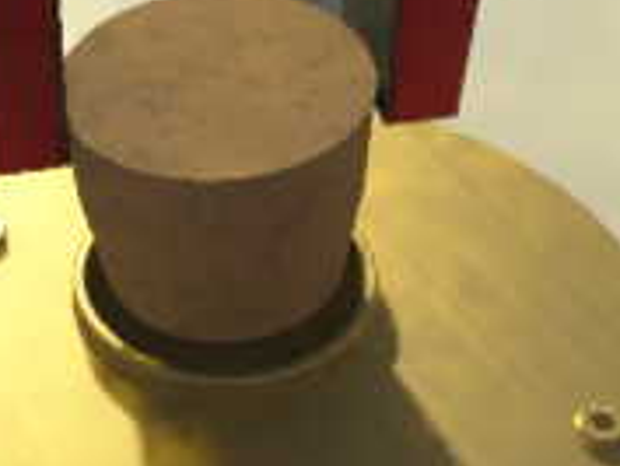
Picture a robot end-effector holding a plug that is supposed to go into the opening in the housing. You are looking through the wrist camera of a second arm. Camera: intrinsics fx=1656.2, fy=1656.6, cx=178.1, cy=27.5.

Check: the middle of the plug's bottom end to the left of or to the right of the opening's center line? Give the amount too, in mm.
0 mm
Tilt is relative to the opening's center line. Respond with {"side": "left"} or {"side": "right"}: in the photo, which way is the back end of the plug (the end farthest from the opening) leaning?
{"side": "left"}
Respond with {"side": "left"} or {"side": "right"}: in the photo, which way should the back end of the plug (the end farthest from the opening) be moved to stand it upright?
{"side": "right"}
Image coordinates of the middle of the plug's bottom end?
(224, 255)
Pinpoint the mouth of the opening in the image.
(224, 269)
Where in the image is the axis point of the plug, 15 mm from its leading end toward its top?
(219, 152)
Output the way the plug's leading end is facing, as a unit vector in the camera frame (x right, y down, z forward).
[0.06, 0.82, 0.56]
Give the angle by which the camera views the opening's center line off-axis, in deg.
48
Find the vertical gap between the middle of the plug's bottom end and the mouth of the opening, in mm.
2
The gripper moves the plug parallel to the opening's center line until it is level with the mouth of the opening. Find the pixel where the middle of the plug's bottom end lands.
(224, 269)
